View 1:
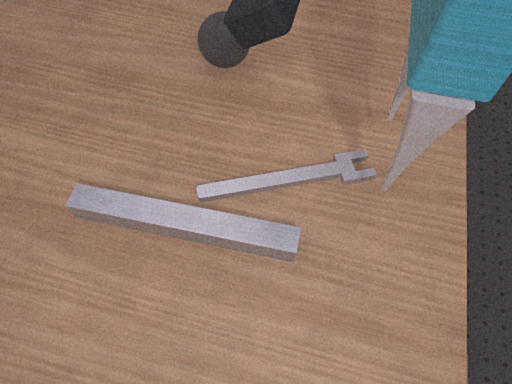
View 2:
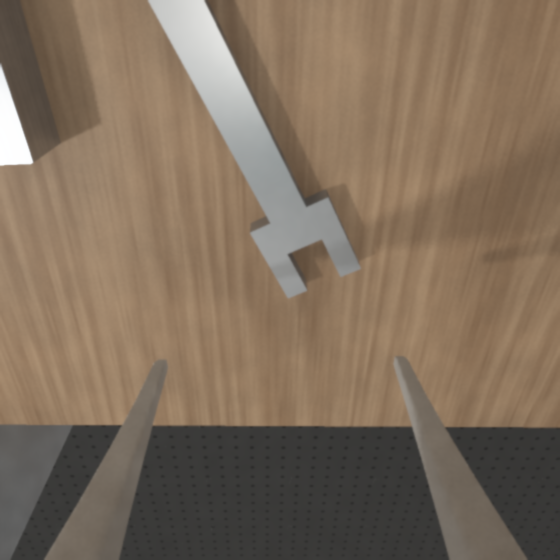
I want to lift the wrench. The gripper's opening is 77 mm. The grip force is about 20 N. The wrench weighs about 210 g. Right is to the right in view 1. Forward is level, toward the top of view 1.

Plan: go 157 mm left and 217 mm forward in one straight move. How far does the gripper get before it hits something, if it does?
About 235 mm
